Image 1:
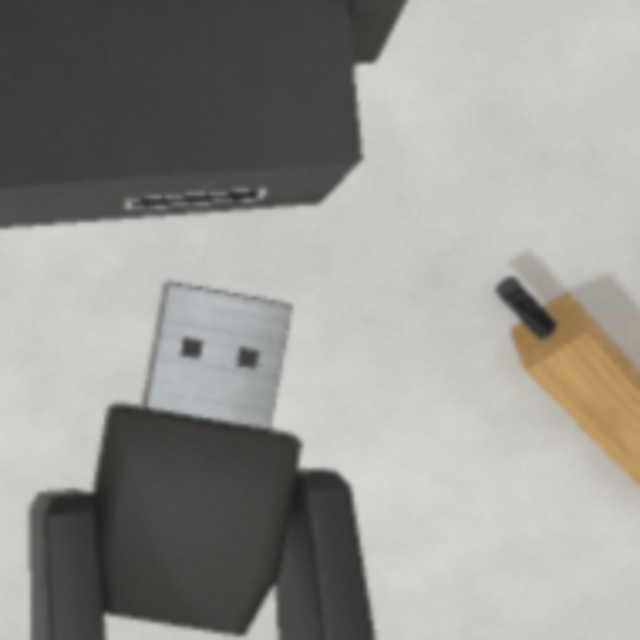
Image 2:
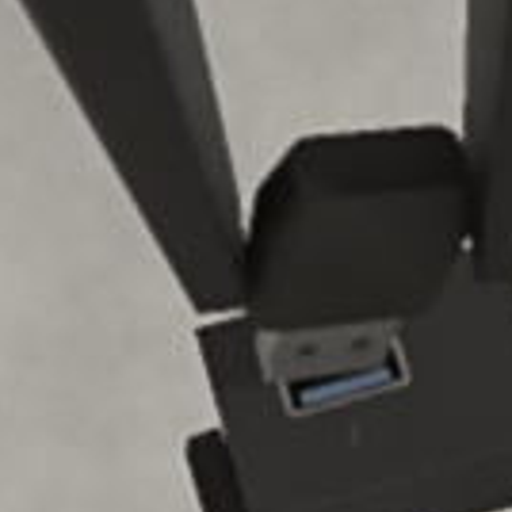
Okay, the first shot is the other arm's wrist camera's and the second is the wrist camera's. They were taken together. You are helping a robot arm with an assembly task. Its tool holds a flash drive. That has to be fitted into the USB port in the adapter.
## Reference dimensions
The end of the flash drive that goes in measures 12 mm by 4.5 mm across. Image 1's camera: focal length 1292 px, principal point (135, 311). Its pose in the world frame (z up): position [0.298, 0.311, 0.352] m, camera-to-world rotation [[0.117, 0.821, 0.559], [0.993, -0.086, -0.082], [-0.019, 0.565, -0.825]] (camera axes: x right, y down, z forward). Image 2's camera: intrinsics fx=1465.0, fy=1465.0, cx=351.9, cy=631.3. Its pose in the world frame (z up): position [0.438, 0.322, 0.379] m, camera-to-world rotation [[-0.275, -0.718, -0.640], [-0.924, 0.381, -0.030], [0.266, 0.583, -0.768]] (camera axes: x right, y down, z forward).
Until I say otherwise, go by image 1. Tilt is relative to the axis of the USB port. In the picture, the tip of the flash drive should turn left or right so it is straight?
left
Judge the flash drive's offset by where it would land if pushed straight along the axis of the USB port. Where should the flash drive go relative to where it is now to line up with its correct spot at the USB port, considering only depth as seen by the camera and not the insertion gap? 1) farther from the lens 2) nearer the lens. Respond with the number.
1
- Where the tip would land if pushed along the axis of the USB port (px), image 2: (325, 390)
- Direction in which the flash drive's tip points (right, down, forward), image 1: [0.17, -0.98, 0.02]
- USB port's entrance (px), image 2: (343, 375)
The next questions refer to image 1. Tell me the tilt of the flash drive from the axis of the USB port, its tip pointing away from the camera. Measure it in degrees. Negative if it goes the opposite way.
-3
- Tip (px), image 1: (227, 292)
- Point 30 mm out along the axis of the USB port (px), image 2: (323, 245)
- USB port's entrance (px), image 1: (195, 198)
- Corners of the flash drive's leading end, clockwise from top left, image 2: (255, 343), (371, 329), (382, 368), (265, 384)
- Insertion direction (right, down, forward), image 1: [-0.08, -0.99, 0.08]
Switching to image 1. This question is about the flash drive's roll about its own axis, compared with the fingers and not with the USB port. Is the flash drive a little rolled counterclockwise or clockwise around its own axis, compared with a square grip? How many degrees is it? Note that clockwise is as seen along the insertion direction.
9° counterclockwise
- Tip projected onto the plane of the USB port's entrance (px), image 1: (219, 195)
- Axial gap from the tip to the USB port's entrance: 9 mm
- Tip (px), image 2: (319, 356)
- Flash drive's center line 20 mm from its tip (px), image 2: (355, 240)
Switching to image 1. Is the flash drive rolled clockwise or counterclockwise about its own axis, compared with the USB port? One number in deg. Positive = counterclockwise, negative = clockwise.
-3
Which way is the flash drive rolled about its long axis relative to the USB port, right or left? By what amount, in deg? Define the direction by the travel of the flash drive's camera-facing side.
3° right
